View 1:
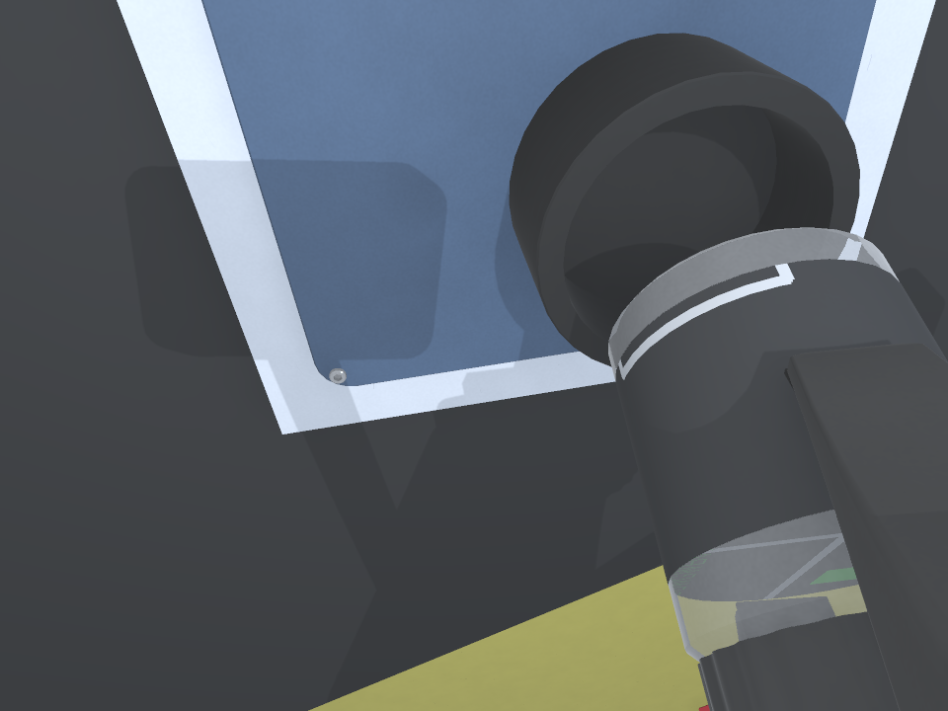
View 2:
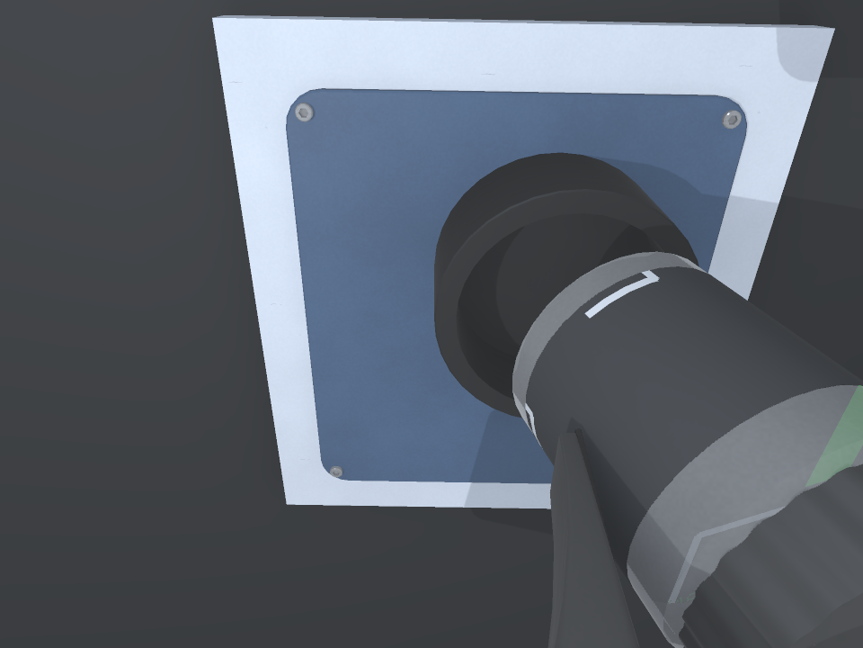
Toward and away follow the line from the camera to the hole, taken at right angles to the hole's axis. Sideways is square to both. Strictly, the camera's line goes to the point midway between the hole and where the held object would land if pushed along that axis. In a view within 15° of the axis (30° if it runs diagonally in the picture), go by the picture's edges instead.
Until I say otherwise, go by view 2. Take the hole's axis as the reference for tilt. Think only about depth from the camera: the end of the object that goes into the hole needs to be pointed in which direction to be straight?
Away from the camera
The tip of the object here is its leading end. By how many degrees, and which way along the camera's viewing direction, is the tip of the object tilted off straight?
11° toward the camera
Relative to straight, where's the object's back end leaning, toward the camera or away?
It's leaning away from the camera.
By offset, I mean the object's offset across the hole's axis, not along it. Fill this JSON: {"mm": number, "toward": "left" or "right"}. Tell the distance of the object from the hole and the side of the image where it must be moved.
{"mm": 6.9, "toward": "left"}
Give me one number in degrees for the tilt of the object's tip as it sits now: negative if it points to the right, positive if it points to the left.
+15°
